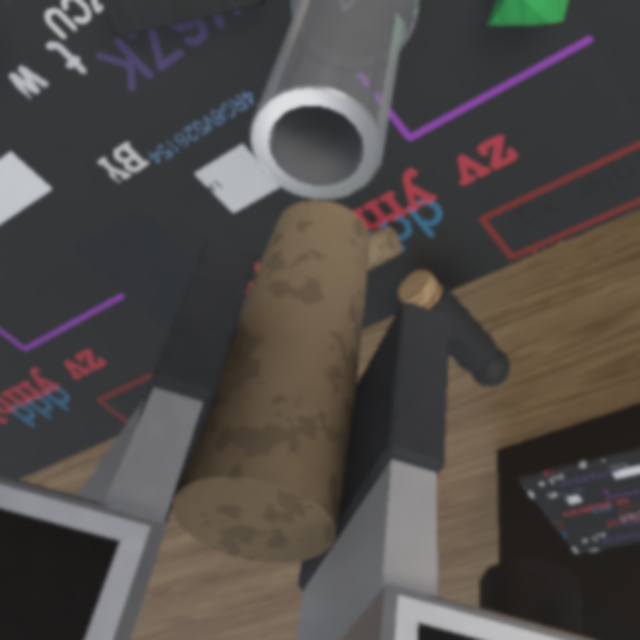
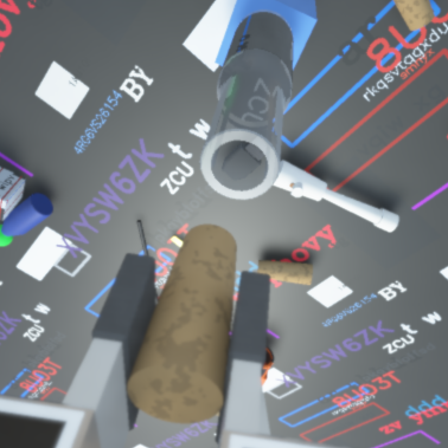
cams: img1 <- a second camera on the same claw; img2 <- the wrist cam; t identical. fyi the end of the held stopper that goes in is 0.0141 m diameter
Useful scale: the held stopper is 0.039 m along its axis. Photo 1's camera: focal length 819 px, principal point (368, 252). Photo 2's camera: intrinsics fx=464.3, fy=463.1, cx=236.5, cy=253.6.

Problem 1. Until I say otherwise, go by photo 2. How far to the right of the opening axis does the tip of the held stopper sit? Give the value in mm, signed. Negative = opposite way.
-2.9
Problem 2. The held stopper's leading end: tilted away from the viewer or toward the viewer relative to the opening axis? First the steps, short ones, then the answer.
If it were straight, the held stopper would be seen about 41° from end-on
It's seen about 38° from end-on
Its back end leans 41 - 38 = 3° toward the viewer, so its leading end points away from the viewer
Answer: away
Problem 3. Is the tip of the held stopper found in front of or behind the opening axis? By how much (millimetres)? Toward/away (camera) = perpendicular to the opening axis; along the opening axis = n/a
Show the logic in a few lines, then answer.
Photo 2: leading end at (210, 246), opening at (239, 166)
Photo 1: leading end at (322, 237), opening at (315, 146)
Let g be the gap along the axis, d the offset away from photo 2's camera, and s the offset to the right in photo 2
s ≈ -2.9 mm
In photo 2 it looks 18.1 mm out along the axis: 0.51 g + 0.86 d + 0.02 s = 18.1
In photo 1 it looks 10.5 mm out along the axis: 0.57 g - 0.81 d - 0.13 s = 10.5
Solving: g = 25.9 mm, d = 5.7 mm
Answer: behind, 5.7 mm
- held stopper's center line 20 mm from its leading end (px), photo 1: (292, 361)
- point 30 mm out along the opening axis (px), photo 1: (279, 279)
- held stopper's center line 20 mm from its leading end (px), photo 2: (195, 310)
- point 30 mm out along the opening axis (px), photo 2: (225, 240)
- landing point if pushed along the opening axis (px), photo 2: (224, 183)
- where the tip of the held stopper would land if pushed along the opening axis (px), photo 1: (347, 125)
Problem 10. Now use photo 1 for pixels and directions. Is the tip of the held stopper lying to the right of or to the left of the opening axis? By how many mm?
right, 3.9 mm
